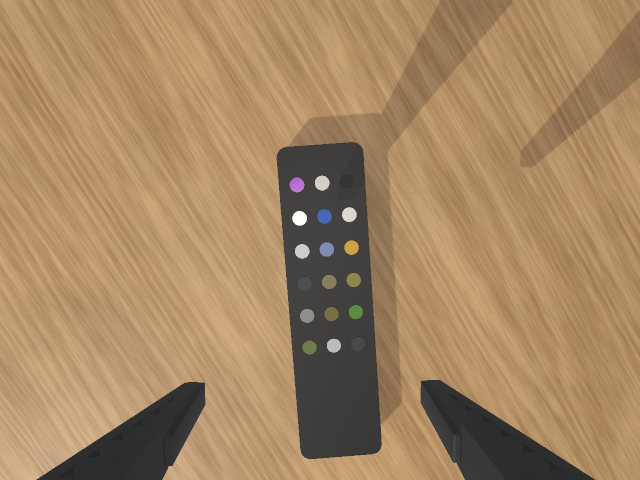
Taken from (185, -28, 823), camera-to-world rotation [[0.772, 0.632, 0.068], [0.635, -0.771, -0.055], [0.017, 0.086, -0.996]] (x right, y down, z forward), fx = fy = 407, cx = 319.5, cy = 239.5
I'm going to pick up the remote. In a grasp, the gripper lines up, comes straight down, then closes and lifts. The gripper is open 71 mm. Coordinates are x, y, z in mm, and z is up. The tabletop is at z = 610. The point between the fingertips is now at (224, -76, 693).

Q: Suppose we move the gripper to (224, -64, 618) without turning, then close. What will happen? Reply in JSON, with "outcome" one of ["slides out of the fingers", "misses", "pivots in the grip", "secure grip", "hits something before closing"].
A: {"outcome": "secure grip"}
